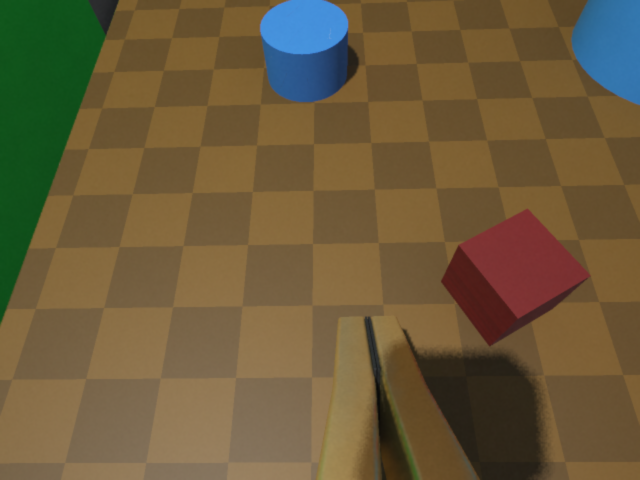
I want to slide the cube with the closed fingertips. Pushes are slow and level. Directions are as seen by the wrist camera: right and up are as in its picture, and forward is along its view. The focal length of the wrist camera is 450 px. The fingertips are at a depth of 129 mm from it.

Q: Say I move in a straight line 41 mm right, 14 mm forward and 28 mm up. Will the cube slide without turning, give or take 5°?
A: No.
